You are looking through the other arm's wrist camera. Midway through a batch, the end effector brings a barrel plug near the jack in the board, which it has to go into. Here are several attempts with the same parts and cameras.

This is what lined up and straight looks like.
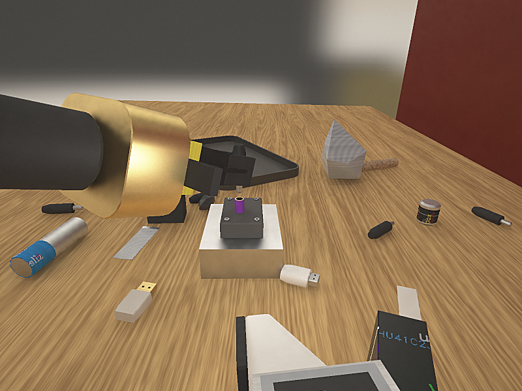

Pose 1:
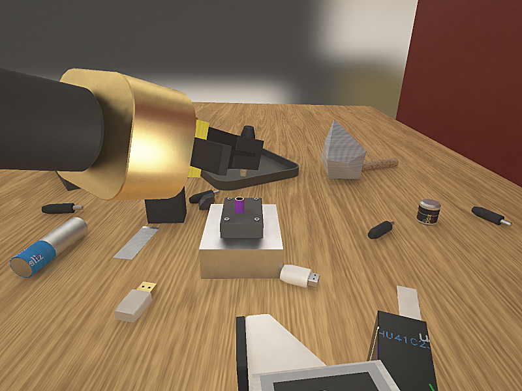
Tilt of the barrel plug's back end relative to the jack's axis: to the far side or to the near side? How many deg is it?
Near side, 6°
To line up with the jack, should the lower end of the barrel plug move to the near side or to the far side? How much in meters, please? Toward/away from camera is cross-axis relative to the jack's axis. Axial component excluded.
Far side, 0.0026 m
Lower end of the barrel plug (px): x=242, y=175
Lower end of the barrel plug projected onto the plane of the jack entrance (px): x=242, y=199
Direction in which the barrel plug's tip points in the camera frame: [-0.14, 0.86, 0.49]

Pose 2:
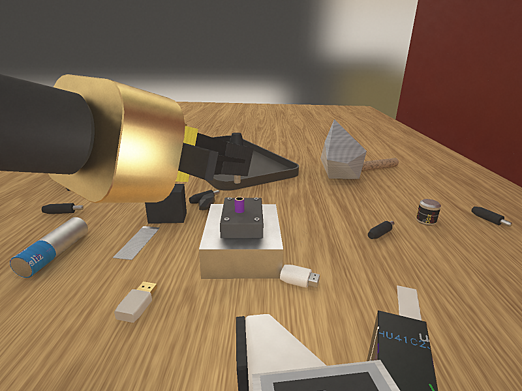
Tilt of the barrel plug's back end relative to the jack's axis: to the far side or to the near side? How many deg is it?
0°
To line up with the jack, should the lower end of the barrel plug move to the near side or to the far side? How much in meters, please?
Far side, 0.0018 m
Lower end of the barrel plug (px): x=237, y=183
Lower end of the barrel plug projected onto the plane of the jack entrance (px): x=237, y=199
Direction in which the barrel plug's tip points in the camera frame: [-0.02, 0.91, 0.41]

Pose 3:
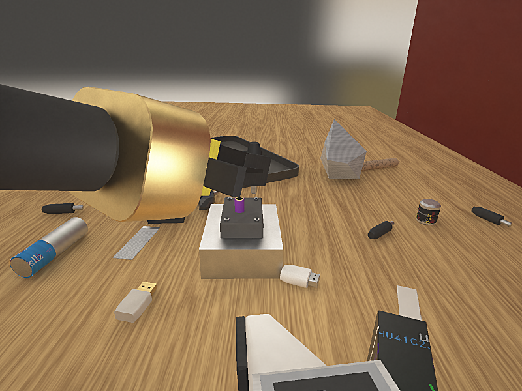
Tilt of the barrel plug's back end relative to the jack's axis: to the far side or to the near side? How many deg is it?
0°
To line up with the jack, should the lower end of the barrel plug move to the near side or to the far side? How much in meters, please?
Far side, 0.0112 m
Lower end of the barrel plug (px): x=253, y=192
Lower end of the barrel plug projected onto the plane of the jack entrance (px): x=253, y=204
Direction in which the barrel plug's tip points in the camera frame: [-0.02, 0.91, 0.41]

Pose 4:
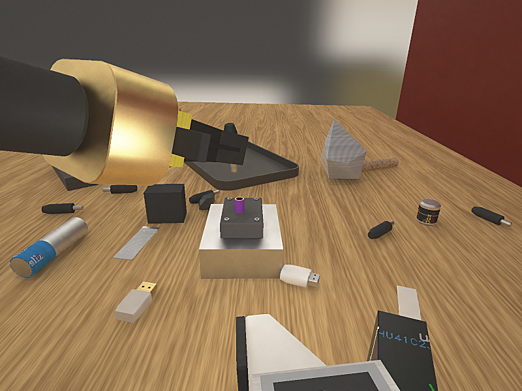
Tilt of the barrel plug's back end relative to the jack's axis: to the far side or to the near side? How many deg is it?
Near side, 8°
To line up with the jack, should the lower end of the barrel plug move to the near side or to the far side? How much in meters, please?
Near side, 0.0078 m
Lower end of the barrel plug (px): x=234, y=171
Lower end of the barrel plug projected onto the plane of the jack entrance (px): x=234, y=195
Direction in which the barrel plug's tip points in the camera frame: [0.05, 0.84, 0.53]

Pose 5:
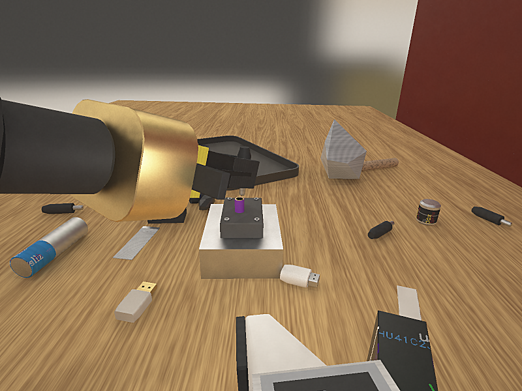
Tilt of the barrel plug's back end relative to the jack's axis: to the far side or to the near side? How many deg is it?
Far side, 3°
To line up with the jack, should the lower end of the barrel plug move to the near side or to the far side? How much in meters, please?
Near side, 0.0028 m
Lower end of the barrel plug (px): x=242, y=194
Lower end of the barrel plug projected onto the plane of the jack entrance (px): x=242, y=197
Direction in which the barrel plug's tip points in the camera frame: [-0.07, 0.94, 0.35]

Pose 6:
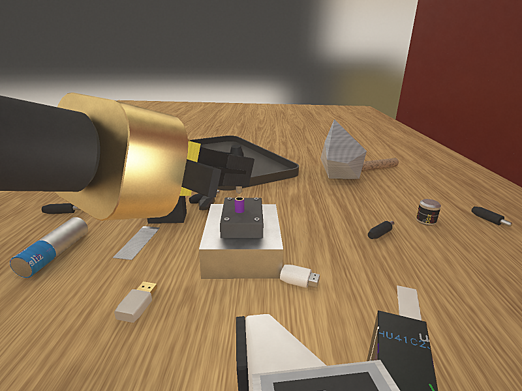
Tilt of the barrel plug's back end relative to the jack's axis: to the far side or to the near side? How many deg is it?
Near side, 6°
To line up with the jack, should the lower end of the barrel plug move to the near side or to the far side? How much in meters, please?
Far side, 0.0001 m
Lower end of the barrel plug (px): x=239, y=192
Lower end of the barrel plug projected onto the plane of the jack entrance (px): x=239, y=198
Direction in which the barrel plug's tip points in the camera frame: [0.03, 0.87, 0.50]

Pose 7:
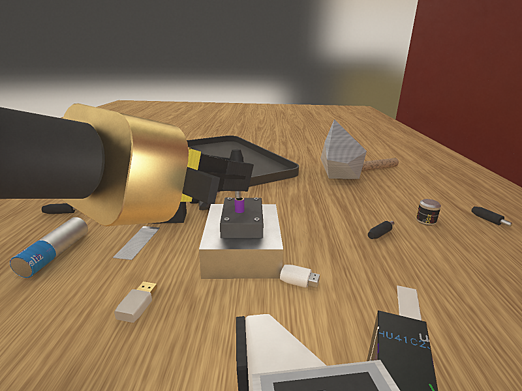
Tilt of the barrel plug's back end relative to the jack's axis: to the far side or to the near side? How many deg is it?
Far side, 7°
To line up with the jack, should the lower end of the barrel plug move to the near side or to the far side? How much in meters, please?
Near side, 0.0008 m
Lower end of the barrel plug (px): x=238, y=197
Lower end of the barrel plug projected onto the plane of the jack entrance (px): x=238, y=198
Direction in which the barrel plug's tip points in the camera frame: [0.03, 0.96, 0.29]
